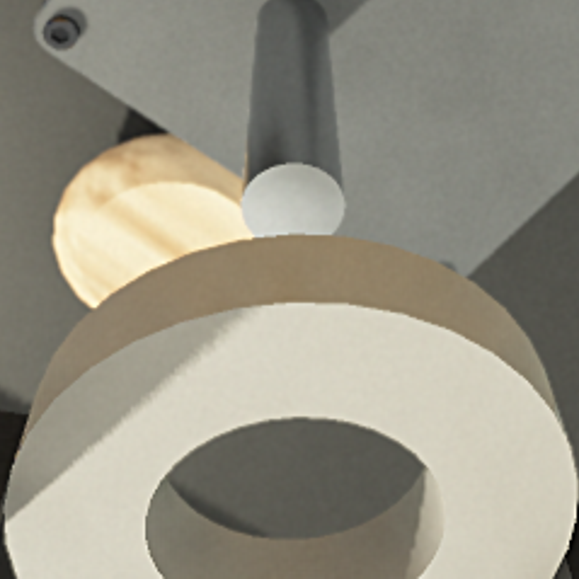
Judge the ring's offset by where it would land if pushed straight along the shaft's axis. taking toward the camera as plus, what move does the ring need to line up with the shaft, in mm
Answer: -1 mm
